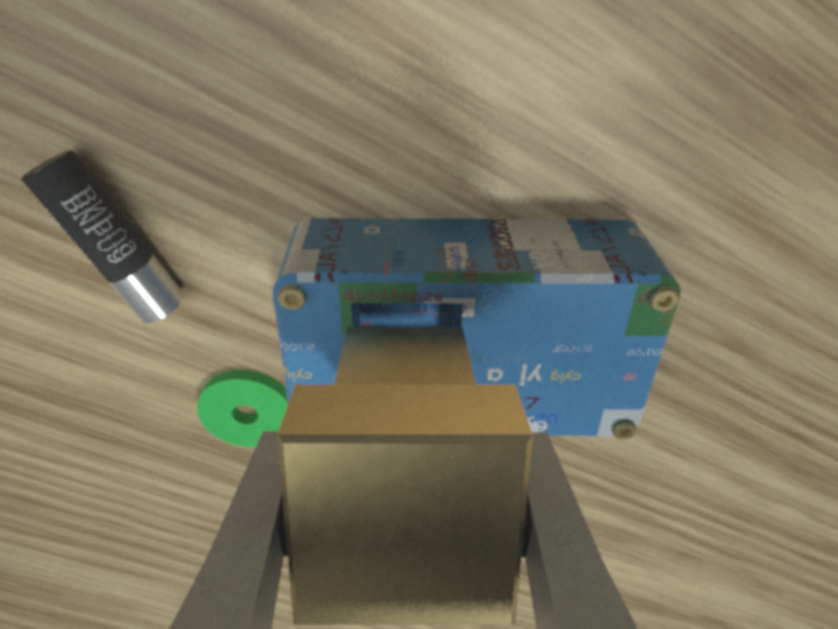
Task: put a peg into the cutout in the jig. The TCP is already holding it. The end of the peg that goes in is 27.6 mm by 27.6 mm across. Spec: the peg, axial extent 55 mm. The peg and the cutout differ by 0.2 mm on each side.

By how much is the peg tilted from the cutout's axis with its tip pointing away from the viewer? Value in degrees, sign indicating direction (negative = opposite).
14
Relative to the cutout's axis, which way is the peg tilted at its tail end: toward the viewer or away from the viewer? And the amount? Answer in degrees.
14 deg toward
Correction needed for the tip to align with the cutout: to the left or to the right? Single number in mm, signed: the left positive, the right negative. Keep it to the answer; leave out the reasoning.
-0.4
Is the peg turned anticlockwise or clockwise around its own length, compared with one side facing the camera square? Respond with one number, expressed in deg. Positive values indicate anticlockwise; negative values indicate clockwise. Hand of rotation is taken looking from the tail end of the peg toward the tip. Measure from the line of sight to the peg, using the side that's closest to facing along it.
0
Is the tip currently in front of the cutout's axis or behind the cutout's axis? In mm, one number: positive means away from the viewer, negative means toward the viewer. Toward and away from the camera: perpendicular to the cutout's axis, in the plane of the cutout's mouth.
1.0
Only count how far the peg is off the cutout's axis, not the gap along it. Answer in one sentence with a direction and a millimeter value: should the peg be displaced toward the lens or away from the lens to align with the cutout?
It should be displaced 1.0 mm toward the lens.
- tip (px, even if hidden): x=404, y=375
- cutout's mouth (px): x=406, y=346
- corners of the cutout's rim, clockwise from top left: x=350, y=302, x=463, y=303, x=457, y=386, x=355, y=386
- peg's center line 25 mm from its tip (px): x=404, y=433
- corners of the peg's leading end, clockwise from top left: x=352, y=329, x=457, y=329, x=453, y=419, x=355, y=419
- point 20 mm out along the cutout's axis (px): x=406, y=400
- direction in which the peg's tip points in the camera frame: [-0.01, -0.35, 0.94]
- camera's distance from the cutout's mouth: 15.5 cm
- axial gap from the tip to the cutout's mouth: 10.2 mm
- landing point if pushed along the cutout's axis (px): x=405, y=349
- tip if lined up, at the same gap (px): x=406, y=372
